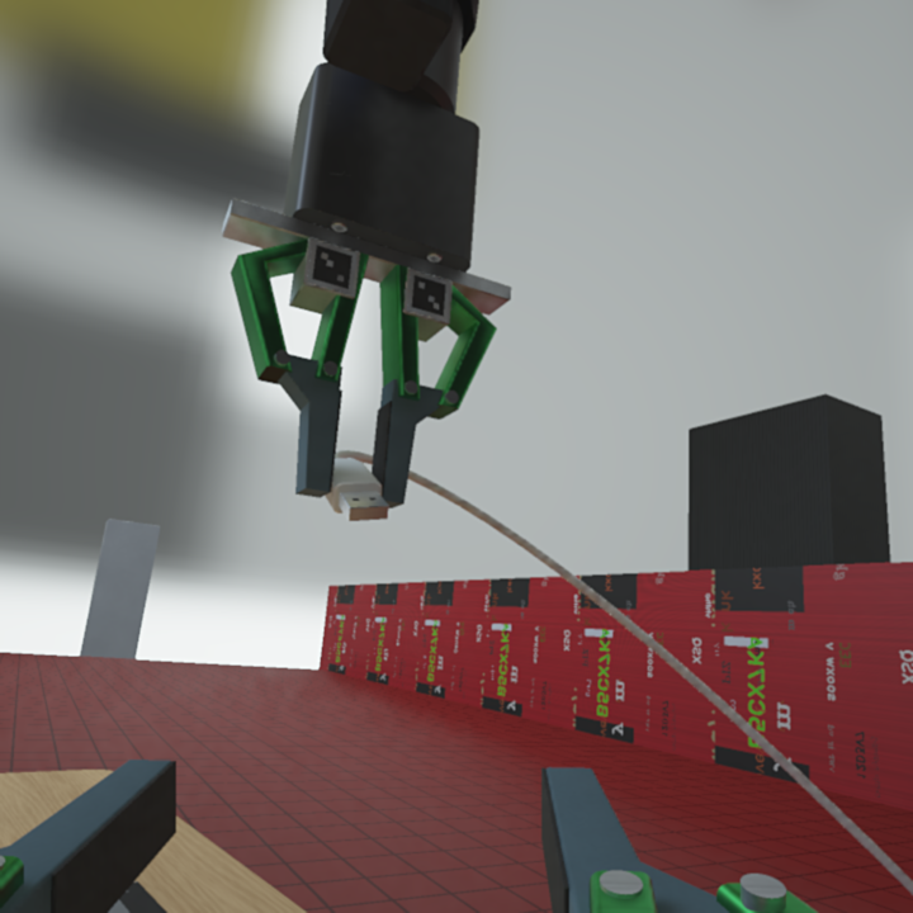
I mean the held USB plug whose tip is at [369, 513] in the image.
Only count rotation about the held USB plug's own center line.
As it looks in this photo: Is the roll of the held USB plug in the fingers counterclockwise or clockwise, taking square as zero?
Counterclockwise
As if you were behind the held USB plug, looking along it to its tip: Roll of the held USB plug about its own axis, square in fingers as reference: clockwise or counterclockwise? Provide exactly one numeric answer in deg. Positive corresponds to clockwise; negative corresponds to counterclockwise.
11
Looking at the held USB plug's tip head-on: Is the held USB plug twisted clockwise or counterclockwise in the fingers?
Counterclockwise
